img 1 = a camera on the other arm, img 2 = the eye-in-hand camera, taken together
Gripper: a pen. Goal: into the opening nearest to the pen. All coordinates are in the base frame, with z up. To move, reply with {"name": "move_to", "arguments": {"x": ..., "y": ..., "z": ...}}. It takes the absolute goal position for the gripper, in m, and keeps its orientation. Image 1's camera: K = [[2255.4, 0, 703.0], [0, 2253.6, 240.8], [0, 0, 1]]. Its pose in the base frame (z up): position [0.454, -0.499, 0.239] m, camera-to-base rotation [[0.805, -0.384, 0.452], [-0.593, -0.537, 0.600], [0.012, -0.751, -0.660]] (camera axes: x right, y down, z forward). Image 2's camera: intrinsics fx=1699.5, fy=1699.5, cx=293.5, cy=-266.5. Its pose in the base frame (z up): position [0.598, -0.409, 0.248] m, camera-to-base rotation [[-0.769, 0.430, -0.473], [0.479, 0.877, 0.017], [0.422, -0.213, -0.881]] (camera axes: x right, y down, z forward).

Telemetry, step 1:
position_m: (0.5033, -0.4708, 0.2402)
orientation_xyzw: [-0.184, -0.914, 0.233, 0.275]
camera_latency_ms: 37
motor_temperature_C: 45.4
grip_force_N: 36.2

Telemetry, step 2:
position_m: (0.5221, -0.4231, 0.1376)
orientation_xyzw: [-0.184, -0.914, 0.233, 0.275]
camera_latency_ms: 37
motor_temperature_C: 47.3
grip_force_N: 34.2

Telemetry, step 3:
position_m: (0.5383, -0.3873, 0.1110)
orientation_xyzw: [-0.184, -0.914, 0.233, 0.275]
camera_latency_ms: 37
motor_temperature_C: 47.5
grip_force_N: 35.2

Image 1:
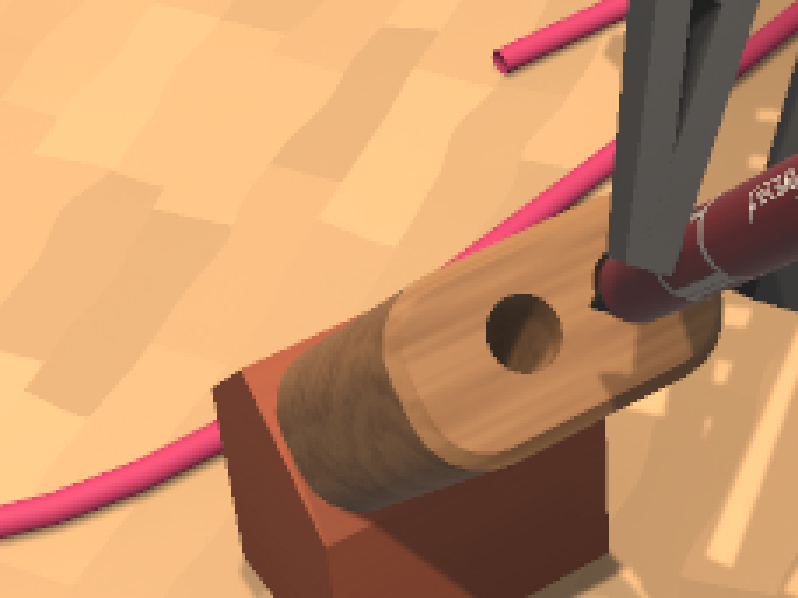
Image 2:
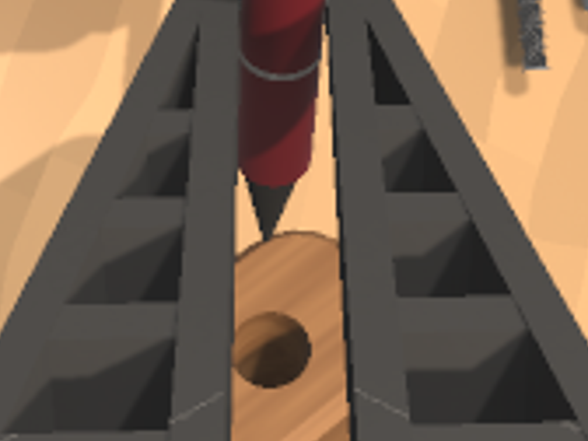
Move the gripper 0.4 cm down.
{"name": "move_to", "arguments": {"x": 0.5383, "y": -0.3873, "z": 0.1070}}
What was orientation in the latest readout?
[-0.184, -0.914, 0.233, 0.275]
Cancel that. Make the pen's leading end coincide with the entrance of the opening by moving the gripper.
{"name": "move_to", "arguments": {"x": 0.5386, "y": -0.3733, "z": 0.0962}}
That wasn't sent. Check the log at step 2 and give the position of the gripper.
(0.5221, -0.4231, 0.1376)
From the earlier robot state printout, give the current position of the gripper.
(0.5383, -0.3873, 0.1110)
